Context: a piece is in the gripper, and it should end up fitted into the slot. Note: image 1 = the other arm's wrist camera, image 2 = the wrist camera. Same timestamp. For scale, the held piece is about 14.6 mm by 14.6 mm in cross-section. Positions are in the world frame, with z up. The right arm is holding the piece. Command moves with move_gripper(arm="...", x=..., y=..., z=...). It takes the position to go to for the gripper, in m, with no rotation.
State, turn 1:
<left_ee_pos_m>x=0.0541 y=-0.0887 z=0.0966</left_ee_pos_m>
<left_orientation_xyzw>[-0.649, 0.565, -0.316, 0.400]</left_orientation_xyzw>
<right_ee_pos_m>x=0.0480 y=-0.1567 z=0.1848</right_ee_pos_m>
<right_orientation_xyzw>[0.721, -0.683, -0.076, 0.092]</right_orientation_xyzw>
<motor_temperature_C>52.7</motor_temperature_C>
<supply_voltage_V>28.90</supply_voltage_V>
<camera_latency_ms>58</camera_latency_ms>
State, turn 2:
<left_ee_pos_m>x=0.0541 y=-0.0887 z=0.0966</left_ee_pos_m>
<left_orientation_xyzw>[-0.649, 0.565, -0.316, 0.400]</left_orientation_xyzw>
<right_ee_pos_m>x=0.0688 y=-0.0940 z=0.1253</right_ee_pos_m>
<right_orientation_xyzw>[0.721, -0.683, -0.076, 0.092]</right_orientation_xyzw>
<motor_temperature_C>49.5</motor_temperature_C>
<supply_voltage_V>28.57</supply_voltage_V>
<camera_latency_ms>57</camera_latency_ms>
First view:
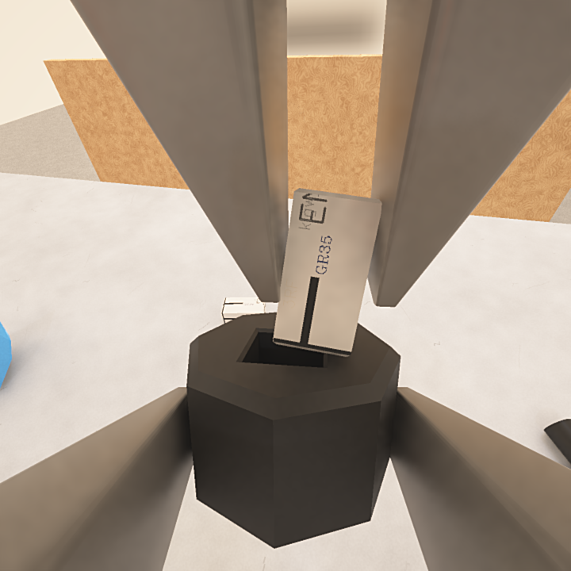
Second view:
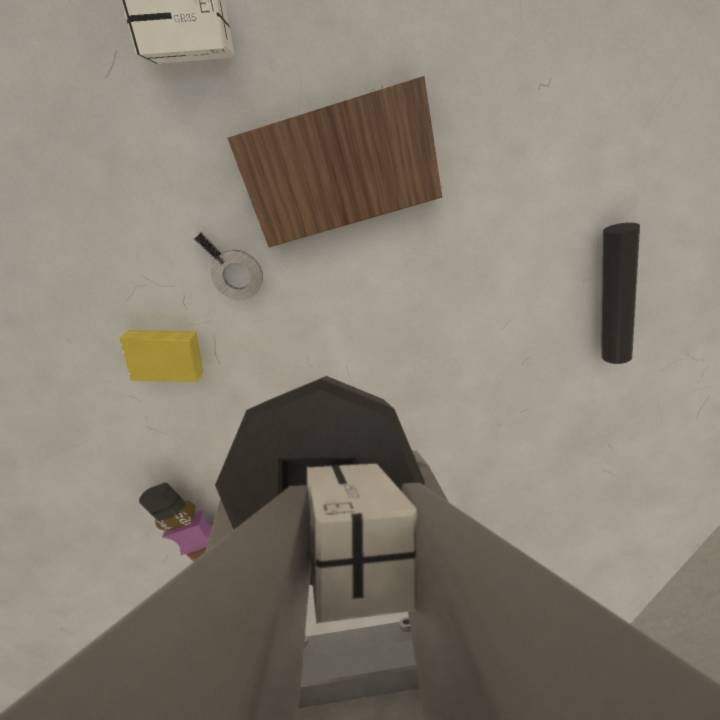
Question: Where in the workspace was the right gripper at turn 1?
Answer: x=0.0480 y=-0.1567 z=0.1848

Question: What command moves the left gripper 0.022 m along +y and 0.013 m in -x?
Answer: move_gripper(arm="left", x=0.0411, y=-0.0667, z=0.0966)
